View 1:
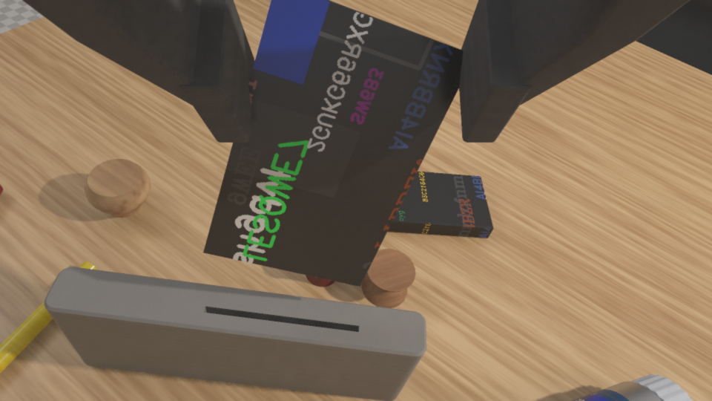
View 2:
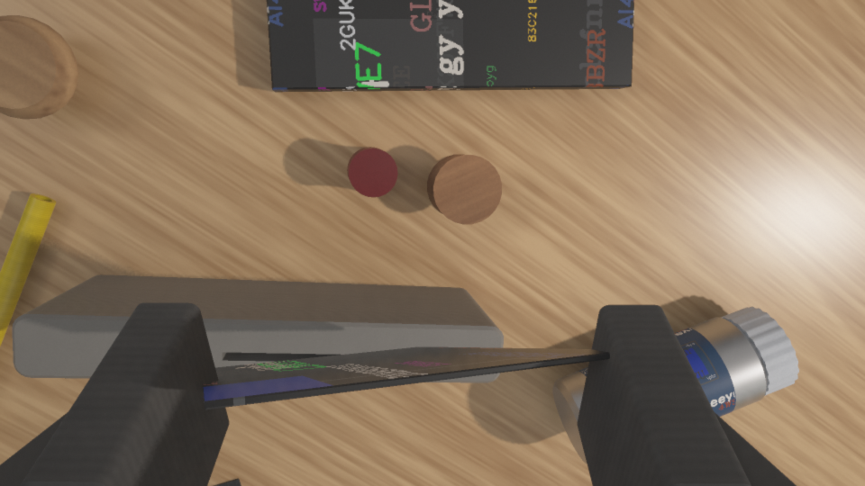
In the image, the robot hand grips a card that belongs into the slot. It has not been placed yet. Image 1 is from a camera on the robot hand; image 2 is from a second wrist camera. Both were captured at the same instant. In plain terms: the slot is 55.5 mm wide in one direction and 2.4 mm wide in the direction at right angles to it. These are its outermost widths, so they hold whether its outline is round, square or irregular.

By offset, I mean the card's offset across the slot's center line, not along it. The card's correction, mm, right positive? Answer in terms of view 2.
1 mm

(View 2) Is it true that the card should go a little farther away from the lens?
Yes

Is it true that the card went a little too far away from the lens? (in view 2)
No

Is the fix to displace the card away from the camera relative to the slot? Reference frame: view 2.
Yes

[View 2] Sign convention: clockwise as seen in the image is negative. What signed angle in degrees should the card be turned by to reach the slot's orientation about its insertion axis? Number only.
-5

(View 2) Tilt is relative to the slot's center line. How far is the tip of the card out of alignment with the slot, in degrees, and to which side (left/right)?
11 degrees, left

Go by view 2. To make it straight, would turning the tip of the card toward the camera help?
Yes
